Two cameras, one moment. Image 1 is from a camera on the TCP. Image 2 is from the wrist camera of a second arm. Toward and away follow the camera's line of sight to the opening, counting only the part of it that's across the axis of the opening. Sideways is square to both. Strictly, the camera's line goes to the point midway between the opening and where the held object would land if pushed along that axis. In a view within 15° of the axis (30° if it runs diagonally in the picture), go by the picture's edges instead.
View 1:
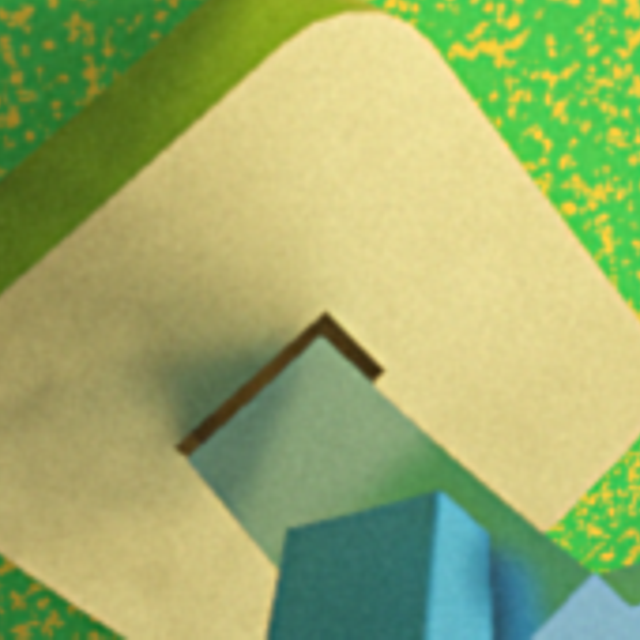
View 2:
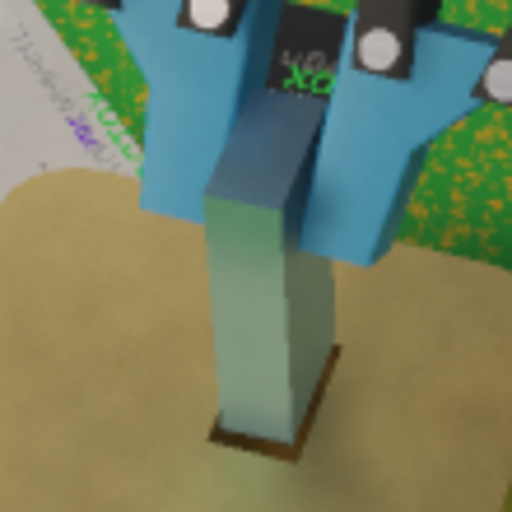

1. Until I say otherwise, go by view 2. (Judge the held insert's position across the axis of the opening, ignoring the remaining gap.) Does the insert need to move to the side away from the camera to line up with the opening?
No
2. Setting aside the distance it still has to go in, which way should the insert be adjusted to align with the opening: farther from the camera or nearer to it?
Nearer
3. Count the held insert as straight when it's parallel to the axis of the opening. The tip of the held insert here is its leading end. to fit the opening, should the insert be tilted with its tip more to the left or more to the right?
left
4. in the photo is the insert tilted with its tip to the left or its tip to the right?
right
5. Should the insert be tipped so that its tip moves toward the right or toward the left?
Its tip should move toward the left.
